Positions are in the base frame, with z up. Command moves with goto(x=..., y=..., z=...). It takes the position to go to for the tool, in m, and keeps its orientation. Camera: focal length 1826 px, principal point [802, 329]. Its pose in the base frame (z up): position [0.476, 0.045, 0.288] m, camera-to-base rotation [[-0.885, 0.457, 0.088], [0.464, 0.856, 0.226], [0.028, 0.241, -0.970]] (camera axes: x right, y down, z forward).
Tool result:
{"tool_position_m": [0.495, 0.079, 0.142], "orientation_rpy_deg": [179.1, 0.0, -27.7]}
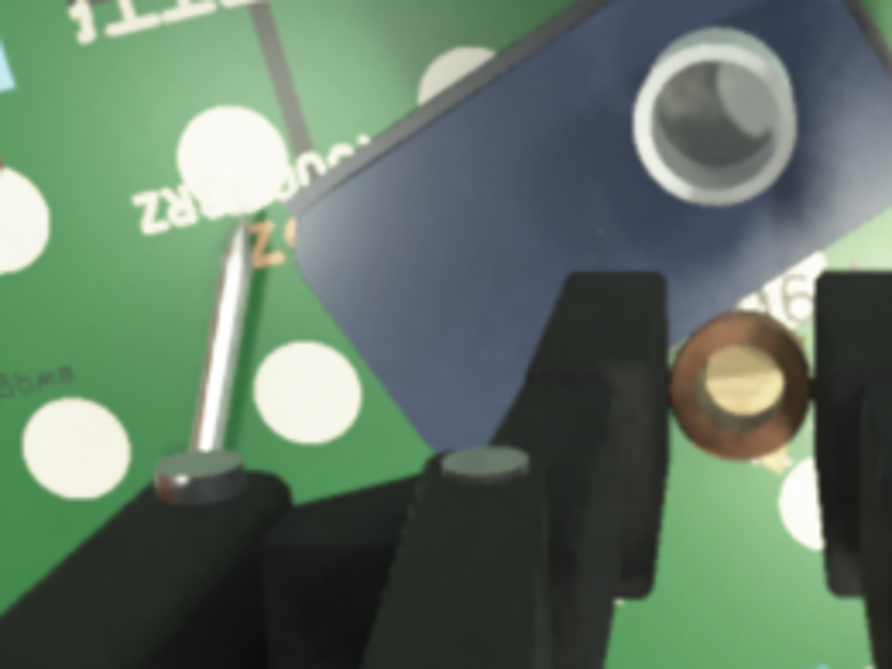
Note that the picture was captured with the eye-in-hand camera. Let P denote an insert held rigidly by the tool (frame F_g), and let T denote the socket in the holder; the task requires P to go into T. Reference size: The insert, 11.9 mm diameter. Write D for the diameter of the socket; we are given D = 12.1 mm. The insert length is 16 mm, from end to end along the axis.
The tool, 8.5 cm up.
goto(x=0.495, y=0.079, z=0.227)
